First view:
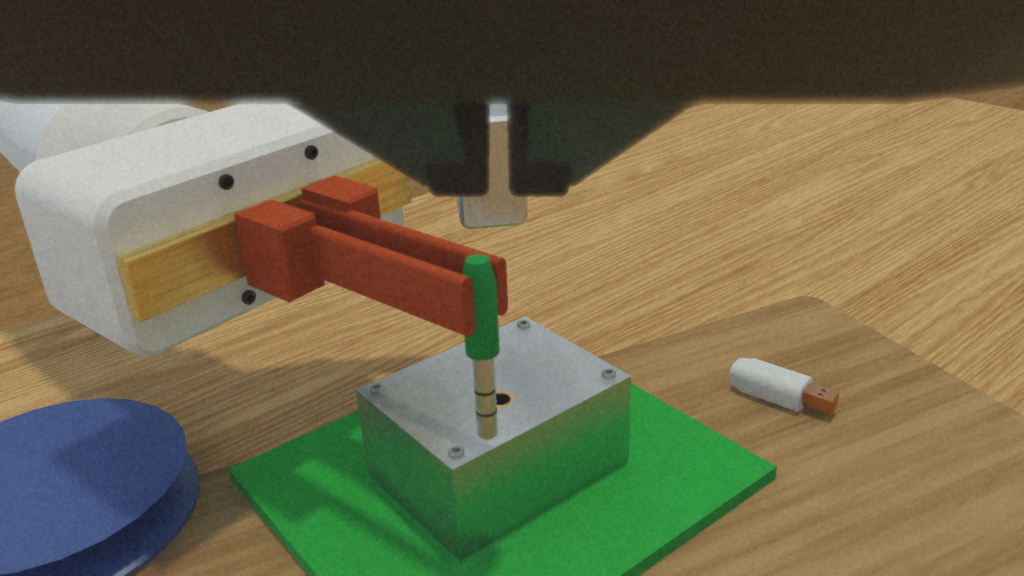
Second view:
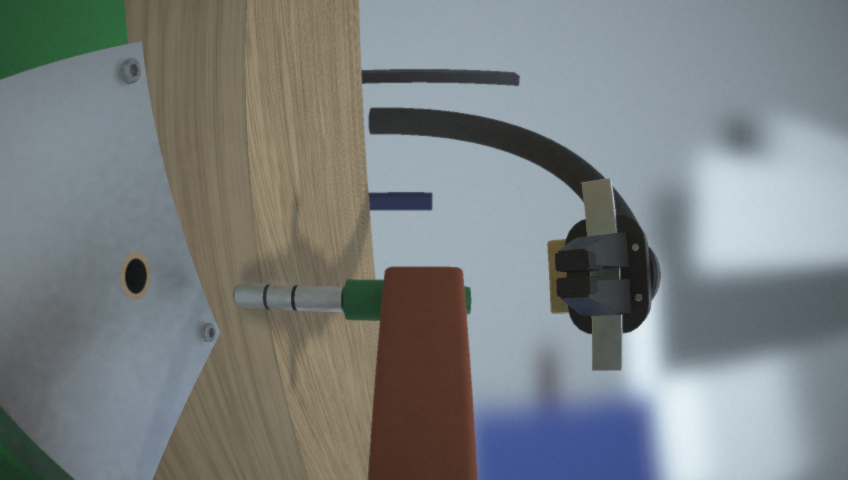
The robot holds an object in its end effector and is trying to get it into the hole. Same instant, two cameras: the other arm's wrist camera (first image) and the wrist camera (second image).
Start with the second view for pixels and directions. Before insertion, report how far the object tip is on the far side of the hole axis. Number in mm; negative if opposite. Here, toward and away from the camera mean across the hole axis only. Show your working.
The second view: tip at (236, 295), hole at (136, 276)
The first view: tip at (487, 435), hole at (500, 399)
Let g be the gap along the axis, d the offset away from the second view's camera, and s the offset downward in the second view
s ≈ 2.8 mm
In the second view it looks 27.0 mm out along the axis: 0.74 g + 0.67 d - 0.02 s = 27.0
In the first view it looks -10.7 mm out along the axis: 0.82 g - 0.57 d + 0.03 s = -10.7
Solving: g = 8.4 mm, d = 31.1 mm
Answer: 31.1

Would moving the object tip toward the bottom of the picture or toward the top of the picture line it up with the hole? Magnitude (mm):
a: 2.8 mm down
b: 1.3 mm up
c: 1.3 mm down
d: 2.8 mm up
d
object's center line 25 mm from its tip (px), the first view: (483, 365)
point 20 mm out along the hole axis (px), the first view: (497, 348)
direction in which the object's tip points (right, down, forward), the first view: [0.03, 0.89, 0.45]
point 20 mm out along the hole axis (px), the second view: (216, 280)
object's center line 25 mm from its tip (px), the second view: (327, 299)
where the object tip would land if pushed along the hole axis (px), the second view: (210, 293)
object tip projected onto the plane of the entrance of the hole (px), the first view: (489, 457)
